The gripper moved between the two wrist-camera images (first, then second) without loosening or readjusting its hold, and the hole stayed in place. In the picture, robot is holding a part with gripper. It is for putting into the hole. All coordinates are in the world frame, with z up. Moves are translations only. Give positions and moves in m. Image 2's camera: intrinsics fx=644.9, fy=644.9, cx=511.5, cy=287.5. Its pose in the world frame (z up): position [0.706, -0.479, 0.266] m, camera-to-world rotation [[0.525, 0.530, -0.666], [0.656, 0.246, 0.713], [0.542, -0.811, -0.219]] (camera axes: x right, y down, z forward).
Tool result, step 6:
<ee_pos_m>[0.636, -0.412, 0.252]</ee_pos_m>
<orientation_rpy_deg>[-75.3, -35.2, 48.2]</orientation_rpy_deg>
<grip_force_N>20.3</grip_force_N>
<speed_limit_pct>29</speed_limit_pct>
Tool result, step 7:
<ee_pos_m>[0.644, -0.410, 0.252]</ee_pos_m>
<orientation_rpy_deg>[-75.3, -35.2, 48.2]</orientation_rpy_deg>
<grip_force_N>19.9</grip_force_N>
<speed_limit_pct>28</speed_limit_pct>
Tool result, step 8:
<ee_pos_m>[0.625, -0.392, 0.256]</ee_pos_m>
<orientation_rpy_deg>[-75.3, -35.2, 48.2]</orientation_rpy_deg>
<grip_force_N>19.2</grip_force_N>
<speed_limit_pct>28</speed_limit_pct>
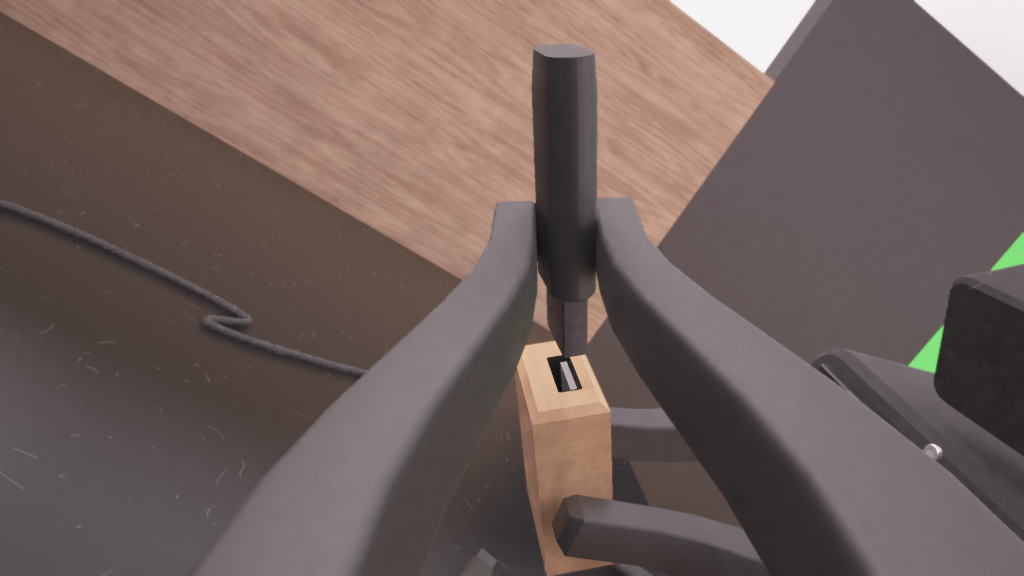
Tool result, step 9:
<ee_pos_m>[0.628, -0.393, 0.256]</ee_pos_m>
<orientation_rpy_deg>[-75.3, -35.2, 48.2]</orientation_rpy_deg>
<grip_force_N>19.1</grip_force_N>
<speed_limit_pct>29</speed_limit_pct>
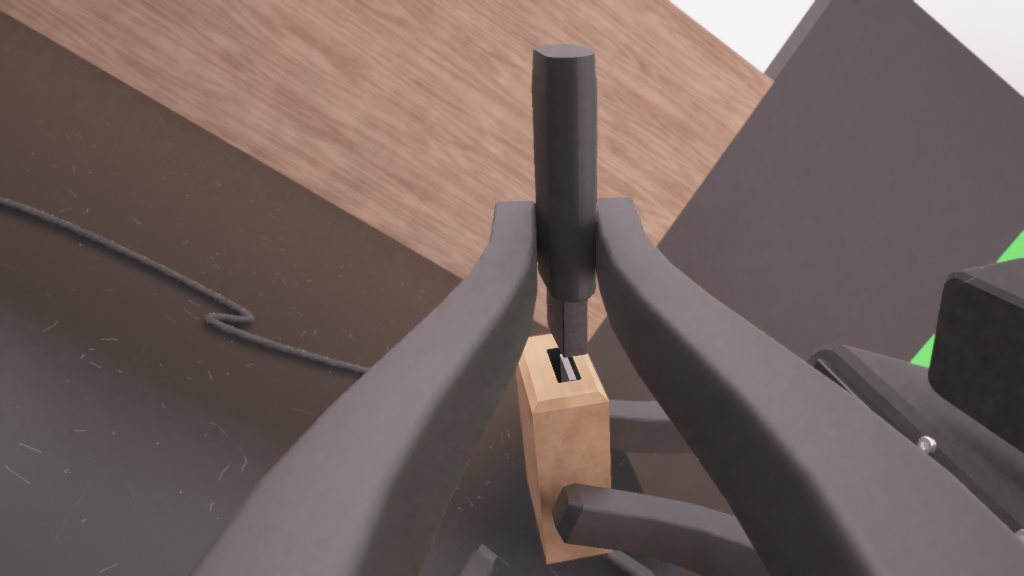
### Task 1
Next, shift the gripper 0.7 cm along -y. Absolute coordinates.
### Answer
[0.628, -0.400, 0.256]
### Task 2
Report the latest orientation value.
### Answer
[-75.3, -35.2, 48.2]
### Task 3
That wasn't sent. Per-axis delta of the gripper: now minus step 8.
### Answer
[0.003, -0.001, 0.000]
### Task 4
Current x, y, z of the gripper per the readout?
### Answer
[0.628, -0.393, 0.256]
